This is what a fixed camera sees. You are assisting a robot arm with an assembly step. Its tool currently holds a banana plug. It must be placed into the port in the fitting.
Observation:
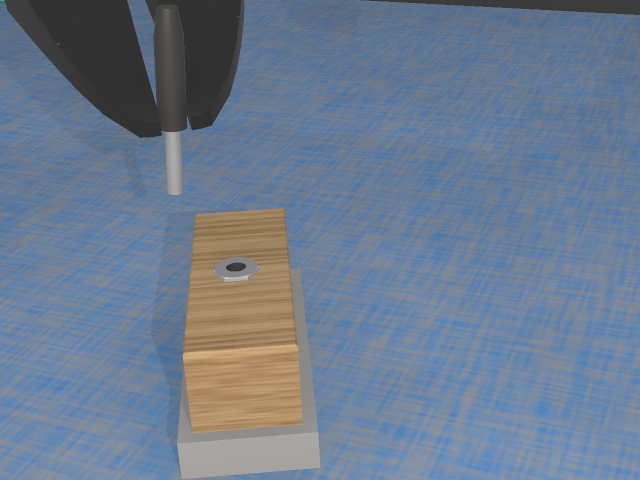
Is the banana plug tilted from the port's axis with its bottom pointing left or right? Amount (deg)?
Left, 4°
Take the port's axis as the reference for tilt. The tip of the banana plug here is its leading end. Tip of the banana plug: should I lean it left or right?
Right.
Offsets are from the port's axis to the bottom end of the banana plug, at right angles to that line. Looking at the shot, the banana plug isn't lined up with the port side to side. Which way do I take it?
Right
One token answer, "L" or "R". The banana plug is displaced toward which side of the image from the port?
L
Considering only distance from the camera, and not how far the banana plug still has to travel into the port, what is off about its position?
It is too far from the camera
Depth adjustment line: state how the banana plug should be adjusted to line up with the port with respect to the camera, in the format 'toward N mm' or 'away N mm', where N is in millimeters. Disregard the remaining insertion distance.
toward 26.2 mm
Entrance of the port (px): (236, 267)
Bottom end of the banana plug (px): (175, 194)
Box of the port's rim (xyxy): [226, 262, 245, 271]
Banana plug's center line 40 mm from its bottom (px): (168, 39)
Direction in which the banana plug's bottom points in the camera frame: [-0.02, 0.90, 0.43]
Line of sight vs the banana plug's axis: 67°
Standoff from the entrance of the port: 9.0 mm
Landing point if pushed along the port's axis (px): (179, 225)
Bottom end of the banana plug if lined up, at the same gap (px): (232, 233)
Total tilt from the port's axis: 4°
